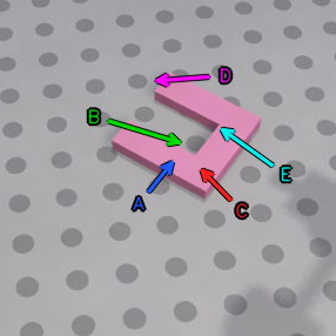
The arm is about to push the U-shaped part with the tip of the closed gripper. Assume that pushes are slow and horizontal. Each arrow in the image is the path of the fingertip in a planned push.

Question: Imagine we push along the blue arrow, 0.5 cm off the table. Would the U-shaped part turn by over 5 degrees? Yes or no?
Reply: No
